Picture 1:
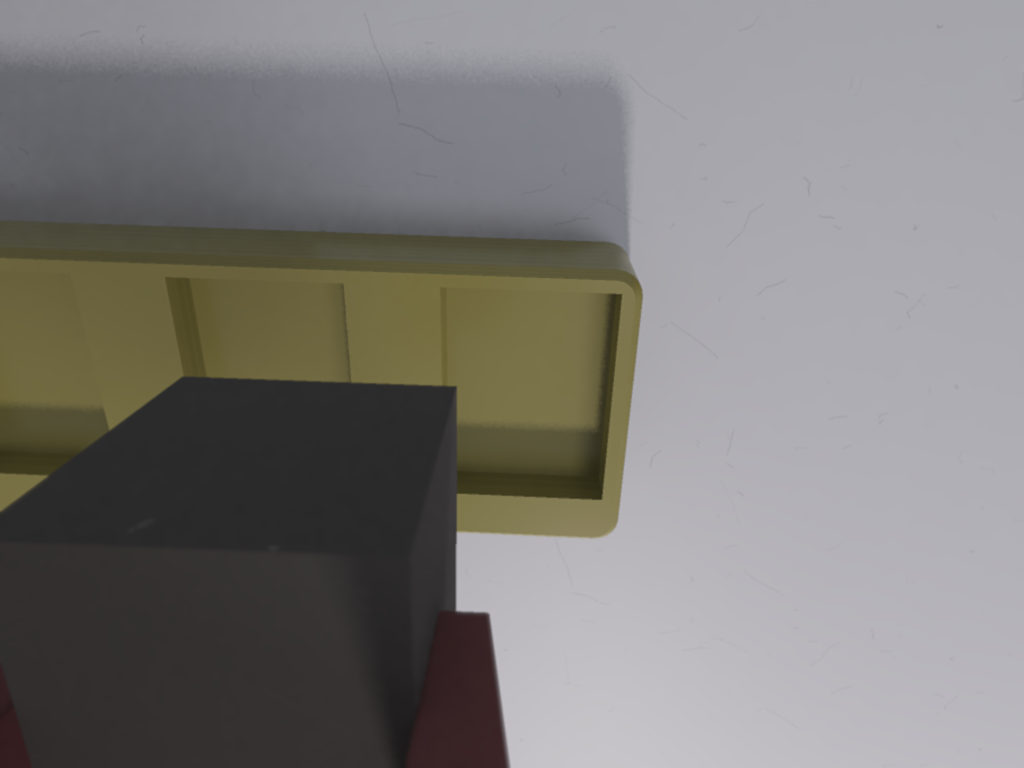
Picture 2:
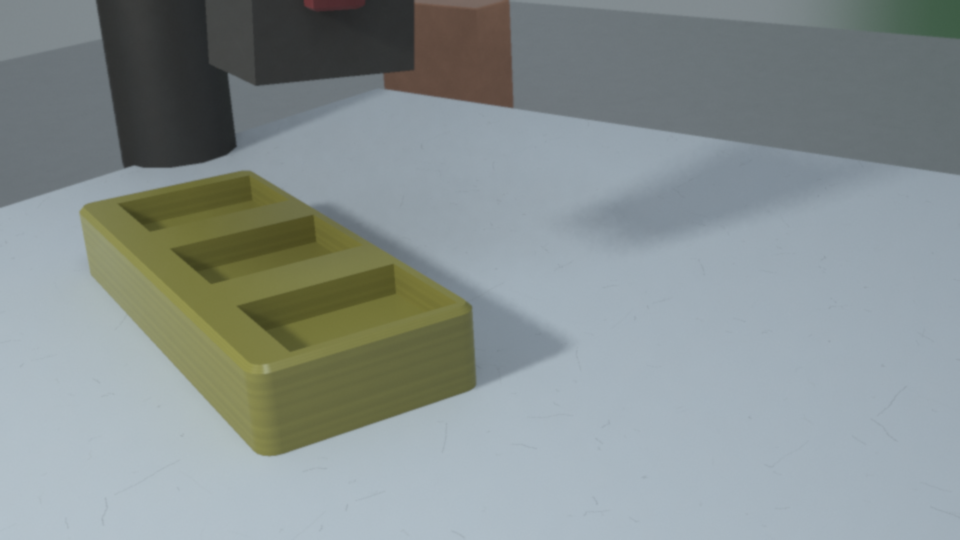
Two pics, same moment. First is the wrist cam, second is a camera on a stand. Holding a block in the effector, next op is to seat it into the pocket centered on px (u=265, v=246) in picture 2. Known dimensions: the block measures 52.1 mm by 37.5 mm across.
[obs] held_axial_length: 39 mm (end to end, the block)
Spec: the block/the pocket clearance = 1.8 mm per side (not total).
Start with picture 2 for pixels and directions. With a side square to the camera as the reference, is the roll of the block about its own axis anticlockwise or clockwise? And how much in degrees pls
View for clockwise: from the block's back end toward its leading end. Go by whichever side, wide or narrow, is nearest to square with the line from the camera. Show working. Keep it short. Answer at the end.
Across its leading end, its midline runs from (231, 74) to (385, 60)
Square to the camera, that would run from (225, 67) to (395, 66)
So it's rolled about 24° anticlockwise
Final answer: Anticlockwise, 24 deg

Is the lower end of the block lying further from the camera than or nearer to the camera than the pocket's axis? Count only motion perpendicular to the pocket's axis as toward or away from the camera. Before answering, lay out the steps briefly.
Picture 2: leading end at (311, 67), pocket at (265, 246)
Picture 1: leading end at (331, 543), pocket at (268, 390)
Let g be the gap along the axis, d the offset away from picture 2's camera, and s the offset to the right in picture 2
s ≈ 21.3 mm
In picture 2 it looks 53.6 mm out along the axis: 0.94 g + 0.34 d - 0.01 s = 53.6
In picture 1 it looks 21.1 mm across the axis (right is positive): -0.95 d - 0.31 s = 21.1
Solving: g = 67.8 mm, d = -29.2 mm
Final answer: Nearer

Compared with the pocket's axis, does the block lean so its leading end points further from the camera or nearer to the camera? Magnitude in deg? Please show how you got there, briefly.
If it were straight, the block would be seen about 78° from end-on
It's seen about 79° from end-on
Its back end leans 79 - 78 = 1° further from the camera, so its leading end points nearer to the camera
Final answer: Nearer, 1 deg

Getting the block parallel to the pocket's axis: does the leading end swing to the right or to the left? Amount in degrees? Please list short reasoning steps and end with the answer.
Leading end at (311, 67)
10 mm back along its center line: (310, 34)
If it were straight, that would be at (308, 34)
The difference has a component of 2.4 px to the right
At about 3.29 px/mm, that's 2.4 / 3.29 = 0.7 mm
Its back end leans asin(0.7 / 10) = 4° that way, so its leading end points to the left
Final answer: Right, 4 deg
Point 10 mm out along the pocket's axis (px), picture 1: (253, 408)
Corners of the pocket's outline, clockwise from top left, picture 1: (164, 276), (343, 283), (359, 489), (204, 482)
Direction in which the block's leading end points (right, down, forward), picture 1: [0.02, -0.36, 0.93]
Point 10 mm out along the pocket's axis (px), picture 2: (262, 220)
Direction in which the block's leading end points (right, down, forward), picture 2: [-0.02, 0.94, 0.35]
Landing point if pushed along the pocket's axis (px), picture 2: (332, 270)
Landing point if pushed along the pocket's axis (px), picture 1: (409, 362)

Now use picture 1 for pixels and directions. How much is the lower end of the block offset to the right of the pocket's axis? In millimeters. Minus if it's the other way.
35.3

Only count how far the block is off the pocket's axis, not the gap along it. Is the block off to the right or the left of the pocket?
It's off to the right.

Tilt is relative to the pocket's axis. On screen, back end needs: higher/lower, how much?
Lower, 4°

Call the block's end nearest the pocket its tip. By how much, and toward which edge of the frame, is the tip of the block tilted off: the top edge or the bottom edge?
4° toward the bottom edge
